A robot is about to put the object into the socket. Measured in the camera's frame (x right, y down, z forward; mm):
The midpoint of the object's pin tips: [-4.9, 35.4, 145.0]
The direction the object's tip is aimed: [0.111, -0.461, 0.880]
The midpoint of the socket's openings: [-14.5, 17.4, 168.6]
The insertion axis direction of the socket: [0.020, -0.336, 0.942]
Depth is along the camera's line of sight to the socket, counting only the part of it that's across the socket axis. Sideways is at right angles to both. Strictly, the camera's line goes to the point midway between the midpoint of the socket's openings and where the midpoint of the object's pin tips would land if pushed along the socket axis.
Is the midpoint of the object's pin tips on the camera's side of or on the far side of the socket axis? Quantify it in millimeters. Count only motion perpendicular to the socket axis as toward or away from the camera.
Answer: far side, 7.3 mm

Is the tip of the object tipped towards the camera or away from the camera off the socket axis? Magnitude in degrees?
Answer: towards, 9°

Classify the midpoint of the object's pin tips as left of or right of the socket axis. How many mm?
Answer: right, 11.5 mm

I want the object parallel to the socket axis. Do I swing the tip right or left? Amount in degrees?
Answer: left, 4°
